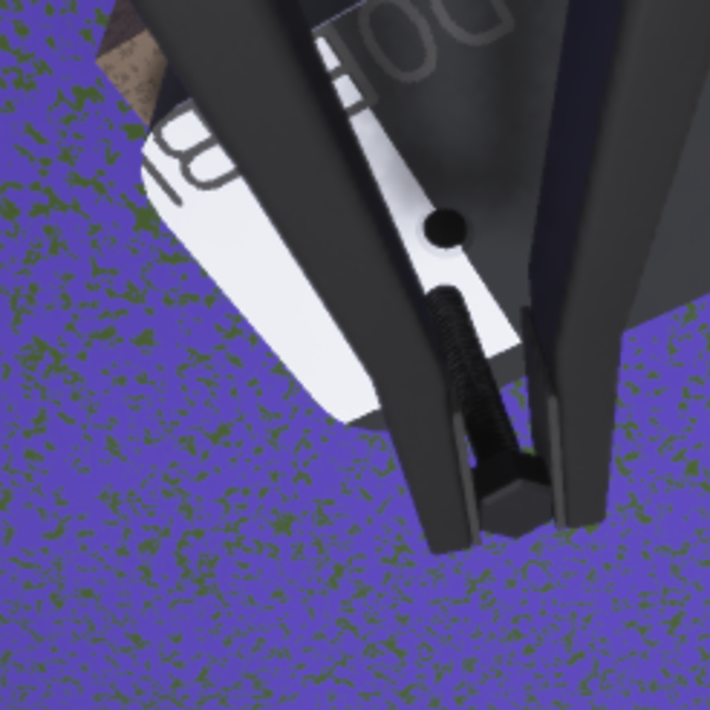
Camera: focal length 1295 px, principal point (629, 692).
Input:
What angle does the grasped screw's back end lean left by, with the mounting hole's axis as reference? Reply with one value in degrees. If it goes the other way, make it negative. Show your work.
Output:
Tip at (442, 300)
30 mm back along its center line: (511, 490)
If it were straight, that would be at (443, 476)
The difference has a component of 67.6 px right
At about 9.95 px/mm, that's 67.6 / 9.95 = 6.8 mm
Its back end leans asin(6.8 / 30) = 13° that way, so its tip points left
=> -13
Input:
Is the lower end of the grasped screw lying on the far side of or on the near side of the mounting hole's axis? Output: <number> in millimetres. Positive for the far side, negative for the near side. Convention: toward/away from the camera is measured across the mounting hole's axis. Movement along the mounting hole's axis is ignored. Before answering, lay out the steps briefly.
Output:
Tip at (442, 300), mounting hole at (445, 232)
Gap along the axis ≈ 37.4 mm
Pushed straight in, it lands at (441, 135)
Its miss has a component of 96.7 px to the near side
Scale that way ≈ 6.84 px/mm
Offset = 96.7 / 6.84 = 14.1 mm
=> -14.1
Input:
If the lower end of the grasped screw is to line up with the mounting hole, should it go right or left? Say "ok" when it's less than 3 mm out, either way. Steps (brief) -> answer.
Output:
Tip at (442, 300), mounting hole at (445, 232)
Gap along the axis ≈ 37.4 mm
Pushed straight in, it lands at (441, 135)
Its miss has a component of 3.0 px left
Scale that way ≈ 7.4 px/mm
Offset = 3.0 / 7.4 = 0.4 mm
=> ok
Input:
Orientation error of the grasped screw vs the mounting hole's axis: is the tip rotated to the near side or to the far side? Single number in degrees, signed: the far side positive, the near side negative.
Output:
-5
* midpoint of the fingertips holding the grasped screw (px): (507, 493)
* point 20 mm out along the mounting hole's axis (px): (446, 316)
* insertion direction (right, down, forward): [-0.09, -0.77, 0.63]
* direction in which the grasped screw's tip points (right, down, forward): [-0.31, -0.80, 0.51]
